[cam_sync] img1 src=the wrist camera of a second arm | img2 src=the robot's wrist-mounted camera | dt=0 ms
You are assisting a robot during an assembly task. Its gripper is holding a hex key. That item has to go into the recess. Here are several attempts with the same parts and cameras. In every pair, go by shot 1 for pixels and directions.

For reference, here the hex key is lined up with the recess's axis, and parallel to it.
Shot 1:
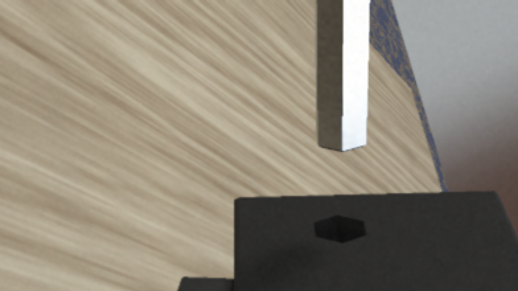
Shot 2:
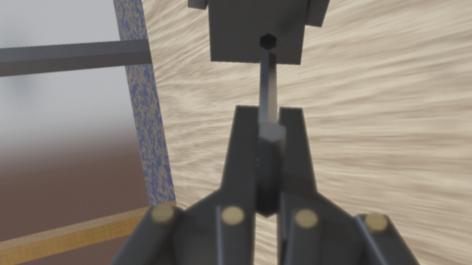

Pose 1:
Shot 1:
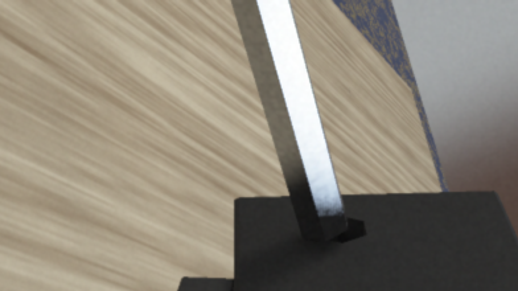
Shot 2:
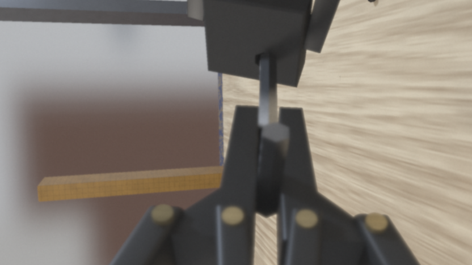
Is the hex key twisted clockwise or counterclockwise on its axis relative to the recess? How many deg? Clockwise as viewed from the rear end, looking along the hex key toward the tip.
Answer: 2 degrees clockwise

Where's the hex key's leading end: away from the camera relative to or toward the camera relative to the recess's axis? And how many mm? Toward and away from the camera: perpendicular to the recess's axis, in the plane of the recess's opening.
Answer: 2.5 mm toward

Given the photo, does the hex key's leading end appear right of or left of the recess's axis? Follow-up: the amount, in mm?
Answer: 1.8 mm left
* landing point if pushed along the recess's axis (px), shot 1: (325, 238)
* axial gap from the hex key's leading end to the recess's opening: 1.3 mm

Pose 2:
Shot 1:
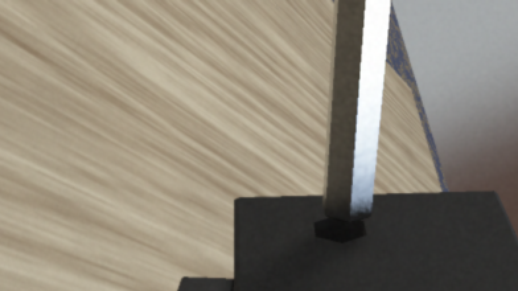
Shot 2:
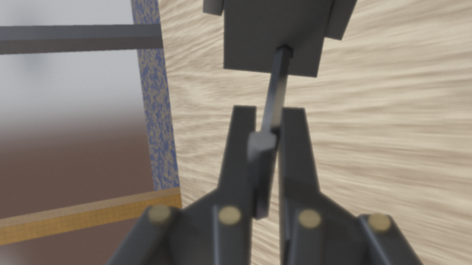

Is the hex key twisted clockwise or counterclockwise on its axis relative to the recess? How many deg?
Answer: 2 degrees counterclockwise

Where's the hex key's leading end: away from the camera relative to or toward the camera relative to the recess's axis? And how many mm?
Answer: 1.0 mm toward

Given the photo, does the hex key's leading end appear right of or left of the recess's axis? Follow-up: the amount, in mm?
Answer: 0.8 mm right
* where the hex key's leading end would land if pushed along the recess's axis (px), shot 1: (346, 232)
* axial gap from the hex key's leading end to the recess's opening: 2.8 mm

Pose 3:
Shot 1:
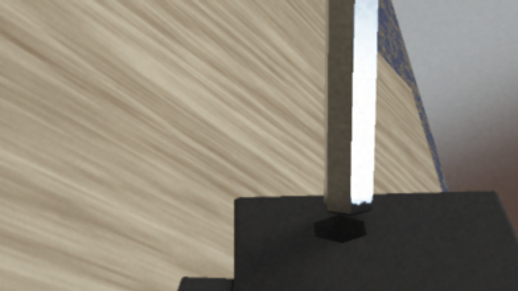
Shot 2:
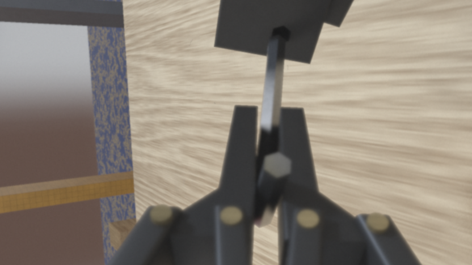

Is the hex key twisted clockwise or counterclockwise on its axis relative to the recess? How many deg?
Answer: 2 degrees counterclockwise

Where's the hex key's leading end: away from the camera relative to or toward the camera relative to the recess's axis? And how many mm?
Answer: 1.8 mm away

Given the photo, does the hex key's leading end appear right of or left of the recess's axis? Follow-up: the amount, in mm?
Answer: 1.0 mm right
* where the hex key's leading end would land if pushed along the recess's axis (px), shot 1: (347, 222)
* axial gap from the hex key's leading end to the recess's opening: 1.9 mm

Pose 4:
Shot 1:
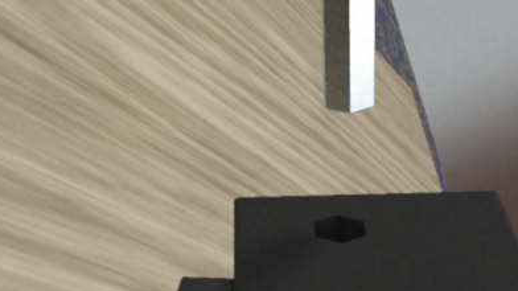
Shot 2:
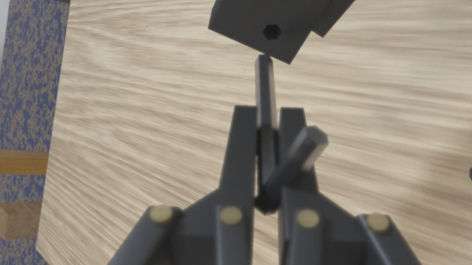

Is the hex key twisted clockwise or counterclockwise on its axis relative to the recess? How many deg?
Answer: 1 degree counterclockwise

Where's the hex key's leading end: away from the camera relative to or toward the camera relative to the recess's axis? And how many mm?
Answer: 4.5 mm away

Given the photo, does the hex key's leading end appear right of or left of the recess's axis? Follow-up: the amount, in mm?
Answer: 0.9 mm right
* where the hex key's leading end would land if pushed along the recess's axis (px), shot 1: (346, 212)
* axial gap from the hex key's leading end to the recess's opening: 14.9 mm
